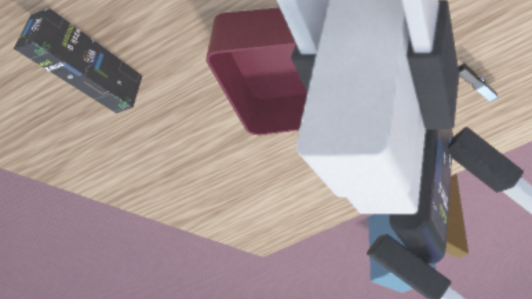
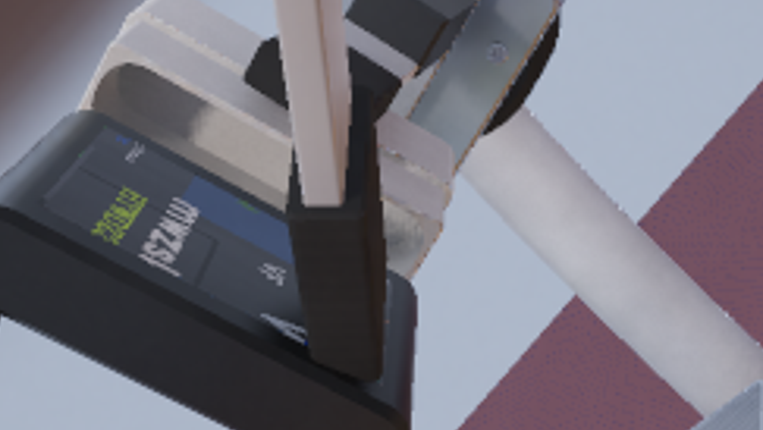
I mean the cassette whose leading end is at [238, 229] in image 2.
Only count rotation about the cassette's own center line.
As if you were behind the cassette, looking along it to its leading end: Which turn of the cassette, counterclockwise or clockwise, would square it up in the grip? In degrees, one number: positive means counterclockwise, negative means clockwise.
32
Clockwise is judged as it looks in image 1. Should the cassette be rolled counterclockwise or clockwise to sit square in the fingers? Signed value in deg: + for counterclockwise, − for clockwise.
-32
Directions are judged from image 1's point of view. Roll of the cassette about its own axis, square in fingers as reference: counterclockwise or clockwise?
counterclockwise
